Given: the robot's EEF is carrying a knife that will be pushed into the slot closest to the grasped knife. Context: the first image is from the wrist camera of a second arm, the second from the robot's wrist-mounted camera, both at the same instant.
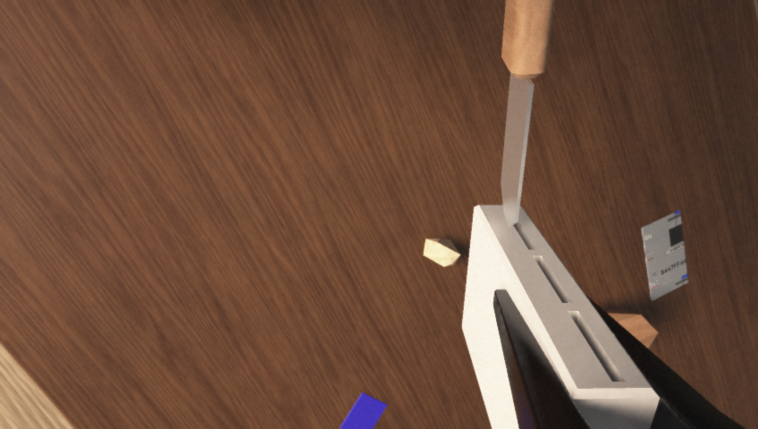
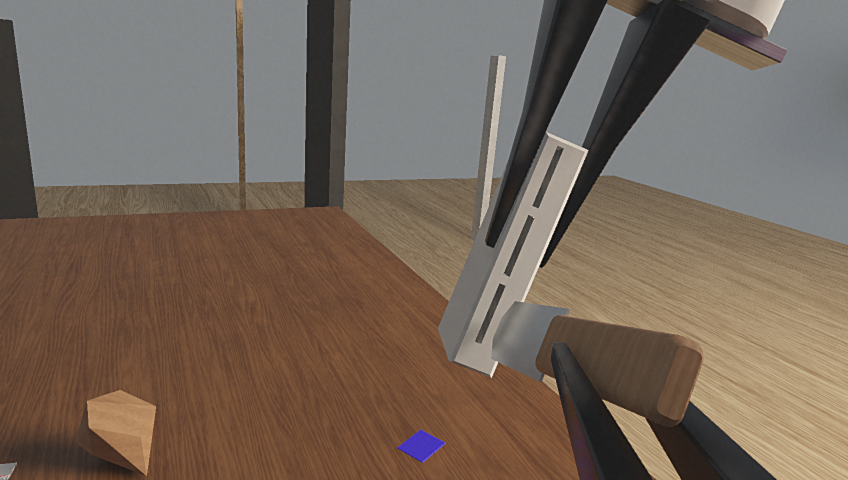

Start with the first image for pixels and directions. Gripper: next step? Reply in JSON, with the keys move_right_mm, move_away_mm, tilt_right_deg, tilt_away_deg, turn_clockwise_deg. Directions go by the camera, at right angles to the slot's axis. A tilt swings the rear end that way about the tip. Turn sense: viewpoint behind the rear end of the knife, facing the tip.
{"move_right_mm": 5.6, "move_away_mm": -2.4, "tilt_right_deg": 1, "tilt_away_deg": 11, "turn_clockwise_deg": -3}
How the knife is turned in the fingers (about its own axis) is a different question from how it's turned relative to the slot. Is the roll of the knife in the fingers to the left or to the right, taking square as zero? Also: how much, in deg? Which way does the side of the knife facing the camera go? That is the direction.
24° left
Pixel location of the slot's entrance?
(521, 231)
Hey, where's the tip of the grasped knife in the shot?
(506, 219)
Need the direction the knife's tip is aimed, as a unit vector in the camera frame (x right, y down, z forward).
[0.06, 0.82, 0.57]
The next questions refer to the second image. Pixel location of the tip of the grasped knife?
(497, 328)
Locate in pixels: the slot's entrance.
(490, 313)
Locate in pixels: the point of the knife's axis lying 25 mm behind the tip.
(519, 334)
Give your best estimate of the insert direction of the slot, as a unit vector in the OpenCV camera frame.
[-0.06, -0.08, 0.99]
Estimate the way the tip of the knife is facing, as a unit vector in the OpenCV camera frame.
[-0.20, 0.05, 0.98]
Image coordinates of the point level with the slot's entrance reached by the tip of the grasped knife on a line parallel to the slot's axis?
(496, 326)
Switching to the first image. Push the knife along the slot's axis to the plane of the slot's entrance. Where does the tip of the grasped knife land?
(505, 226)
